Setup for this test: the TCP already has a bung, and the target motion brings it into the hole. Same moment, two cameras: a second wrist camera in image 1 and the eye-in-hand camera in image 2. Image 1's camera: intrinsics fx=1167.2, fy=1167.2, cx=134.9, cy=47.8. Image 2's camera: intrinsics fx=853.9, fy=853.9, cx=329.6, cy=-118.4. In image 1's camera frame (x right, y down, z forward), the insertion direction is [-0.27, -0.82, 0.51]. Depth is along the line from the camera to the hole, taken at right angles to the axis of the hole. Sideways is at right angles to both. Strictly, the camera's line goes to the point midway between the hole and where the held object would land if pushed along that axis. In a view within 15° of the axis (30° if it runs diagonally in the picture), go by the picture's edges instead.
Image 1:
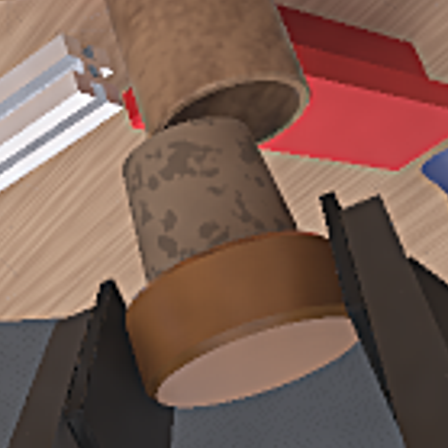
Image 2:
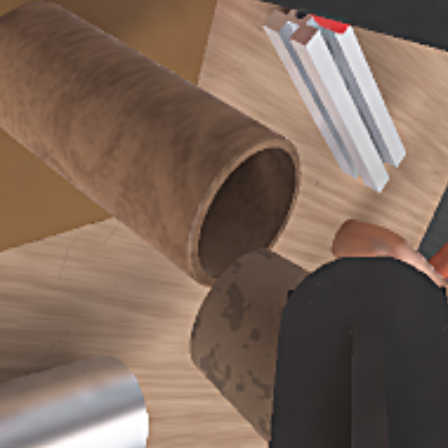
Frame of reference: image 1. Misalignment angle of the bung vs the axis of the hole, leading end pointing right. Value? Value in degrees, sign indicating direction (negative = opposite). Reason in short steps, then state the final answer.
Leading end at [186, 153]
20 mm back along its center line: [239, 302]
If it were straight, that would be at [237, 303]
The difference has a component of 2.2 px right
At about 8.7 px/mm, that's 2.2 / 8.7 = 0.3 mm
Its back end leans asin(0.3 / 20) = 1° that way, so its leading end points left
So: -1

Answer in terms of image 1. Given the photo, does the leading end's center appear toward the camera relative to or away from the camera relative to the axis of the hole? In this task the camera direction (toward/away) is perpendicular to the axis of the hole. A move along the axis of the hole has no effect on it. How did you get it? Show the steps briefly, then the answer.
Image 1: leading end at [186, 153], hole at [231, 121]
Image 2: leading end at [237, 308], hole at [249, 212]
Let g be the gap along the axis, d the offset away from image 1's camera, and s the offset to the right in image 1
s ≈ -6.7 mm
In image 1 it looks 1.9 mm out along the axis: 0.9 g + 0.43 d + 0.01 s = 1.9
In image 2 it looks 10.8 mm across the axis (down is positive): -0.78 d - 0.62 s = 10.8
Solving: g = 6.3 mm, d = -8.5 mm
So: toward

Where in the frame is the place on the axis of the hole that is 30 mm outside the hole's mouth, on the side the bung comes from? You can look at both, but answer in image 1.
[308, 334]

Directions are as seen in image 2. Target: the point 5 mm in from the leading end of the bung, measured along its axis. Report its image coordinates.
[264, 329]

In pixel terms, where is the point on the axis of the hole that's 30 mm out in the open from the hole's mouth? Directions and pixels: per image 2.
[426, 332]

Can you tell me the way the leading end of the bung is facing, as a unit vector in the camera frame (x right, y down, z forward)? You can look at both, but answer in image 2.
[-0.76, -0.24, 0.60]

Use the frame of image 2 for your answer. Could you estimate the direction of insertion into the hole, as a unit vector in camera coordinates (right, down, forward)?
[-0.76, -0.25, 0.60]

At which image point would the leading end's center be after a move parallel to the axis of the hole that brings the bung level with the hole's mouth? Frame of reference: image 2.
[205, 284]

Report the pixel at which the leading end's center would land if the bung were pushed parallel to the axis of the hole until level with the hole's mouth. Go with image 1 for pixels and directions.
[172, 110]
